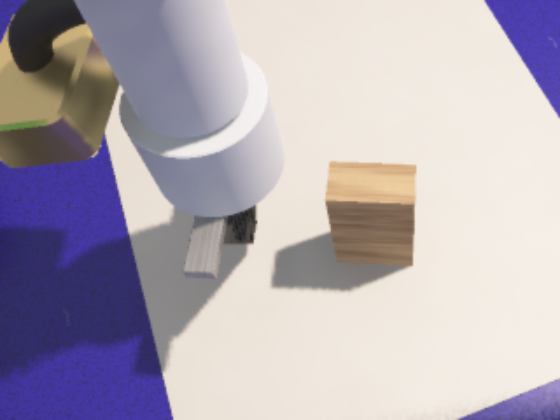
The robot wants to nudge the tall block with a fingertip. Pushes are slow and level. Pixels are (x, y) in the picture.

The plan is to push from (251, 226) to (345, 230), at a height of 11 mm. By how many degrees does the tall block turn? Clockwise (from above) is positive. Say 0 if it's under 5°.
0
